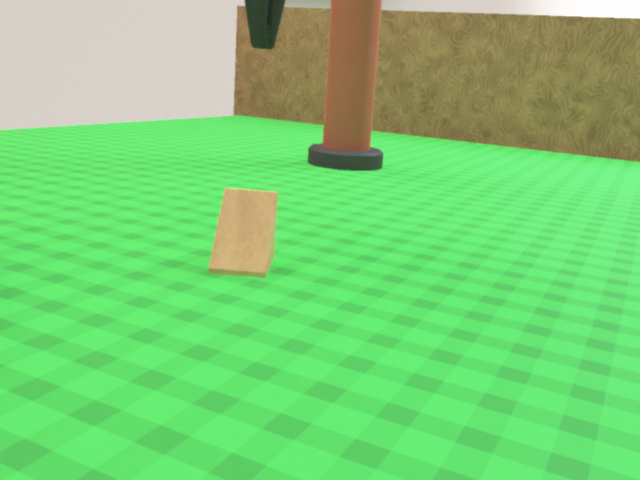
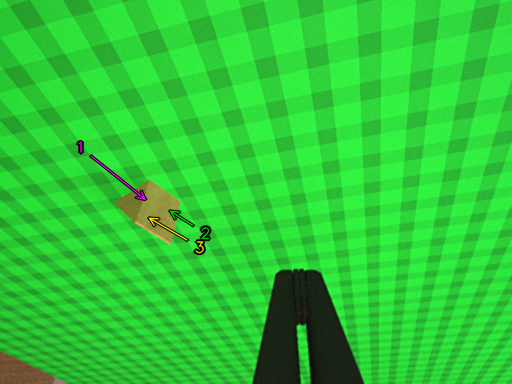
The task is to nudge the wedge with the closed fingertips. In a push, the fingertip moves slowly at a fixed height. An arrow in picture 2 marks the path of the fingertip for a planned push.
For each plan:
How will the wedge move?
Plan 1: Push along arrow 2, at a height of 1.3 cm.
It slides, and turns counterclockwise by about 25° (seen from above).
